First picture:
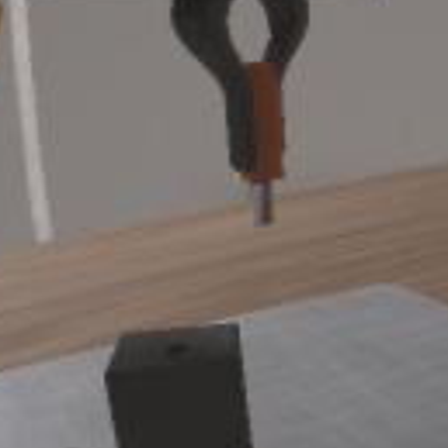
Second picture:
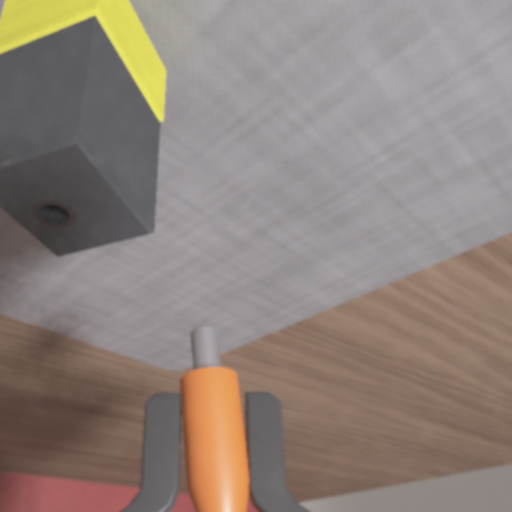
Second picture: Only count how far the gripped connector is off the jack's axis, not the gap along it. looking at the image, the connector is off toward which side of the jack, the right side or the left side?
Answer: the right side

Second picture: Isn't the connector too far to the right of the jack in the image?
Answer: Yes

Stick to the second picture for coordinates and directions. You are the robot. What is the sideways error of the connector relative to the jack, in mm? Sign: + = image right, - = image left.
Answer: +31.5 mm

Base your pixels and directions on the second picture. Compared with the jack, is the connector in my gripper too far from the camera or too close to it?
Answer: It's too far from the camera.

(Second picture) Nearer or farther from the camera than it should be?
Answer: farther

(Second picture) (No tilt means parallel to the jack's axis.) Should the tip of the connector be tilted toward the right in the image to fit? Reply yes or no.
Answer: yes

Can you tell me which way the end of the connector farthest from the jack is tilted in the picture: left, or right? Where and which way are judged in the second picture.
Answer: Right

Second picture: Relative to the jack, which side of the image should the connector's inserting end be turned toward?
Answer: Right
